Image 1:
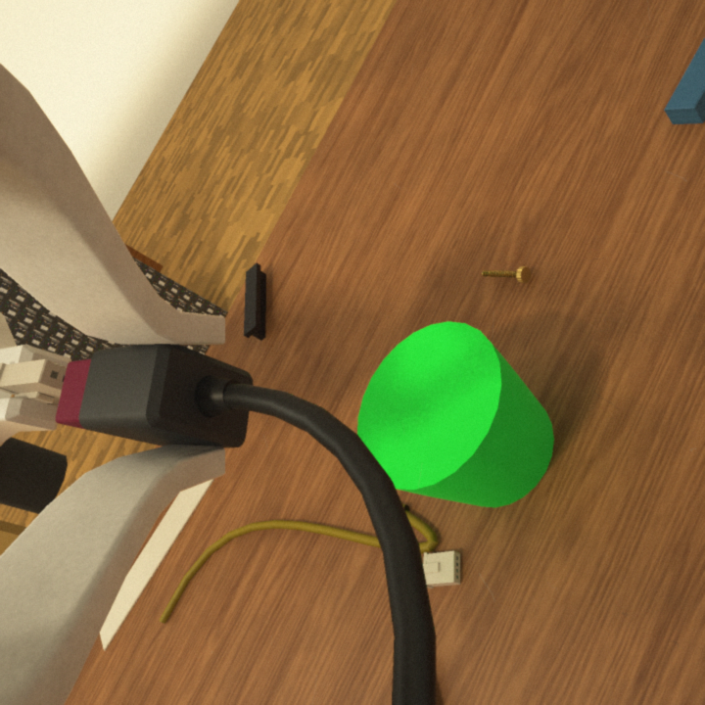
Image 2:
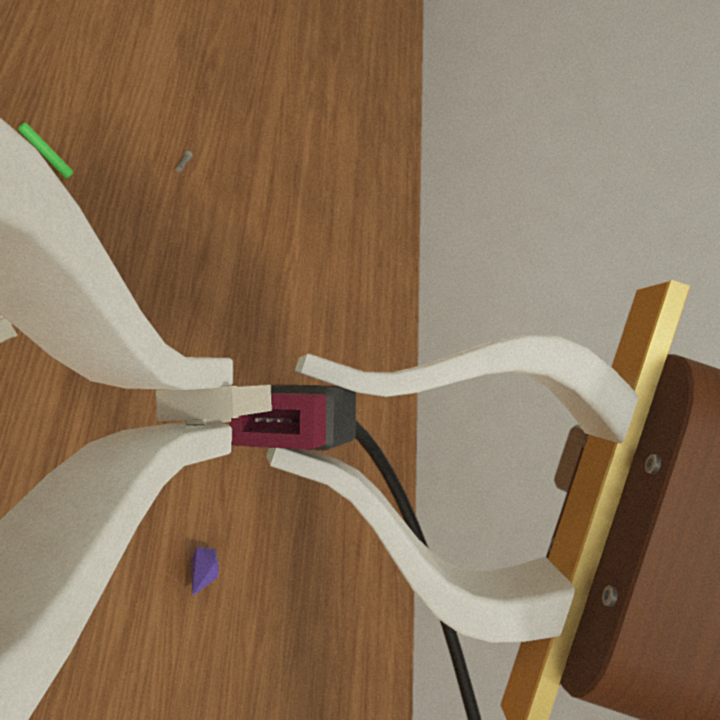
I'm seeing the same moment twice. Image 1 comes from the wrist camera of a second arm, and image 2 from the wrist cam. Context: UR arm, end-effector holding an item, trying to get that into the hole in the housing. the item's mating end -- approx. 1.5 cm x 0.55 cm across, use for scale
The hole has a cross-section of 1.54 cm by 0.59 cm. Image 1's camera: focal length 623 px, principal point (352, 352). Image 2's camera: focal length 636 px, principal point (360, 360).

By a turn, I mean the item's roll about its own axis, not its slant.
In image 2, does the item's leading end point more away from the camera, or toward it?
Away

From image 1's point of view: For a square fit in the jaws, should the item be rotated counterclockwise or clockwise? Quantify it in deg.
Counterclockwise, 4 degrees
